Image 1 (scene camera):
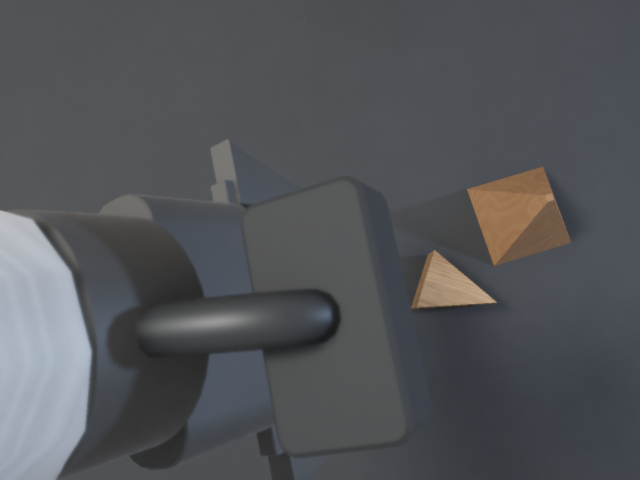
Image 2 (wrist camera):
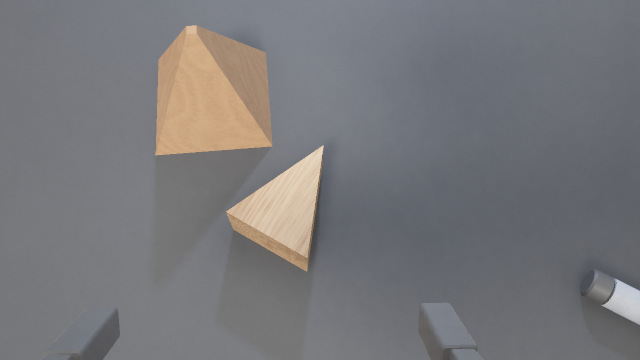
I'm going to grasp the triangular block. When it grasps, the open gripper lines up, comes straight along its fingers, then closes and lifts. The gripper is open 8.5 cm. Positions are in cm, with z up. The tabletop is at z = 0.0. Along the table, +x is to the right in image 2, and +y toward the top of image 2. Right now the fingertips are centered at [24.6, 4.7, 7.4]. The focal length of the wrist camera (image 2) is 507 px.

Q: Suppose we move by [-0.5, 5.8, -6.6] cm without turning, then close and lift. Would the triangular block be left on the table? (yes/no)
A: no

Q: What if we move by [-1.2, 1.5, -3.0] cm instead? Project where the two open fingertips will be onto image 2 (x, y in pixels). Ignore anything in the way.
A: [120, 290] and [364, 288]

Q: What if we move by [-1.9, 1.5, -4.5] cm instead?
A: [114, 298] and [341, 296]
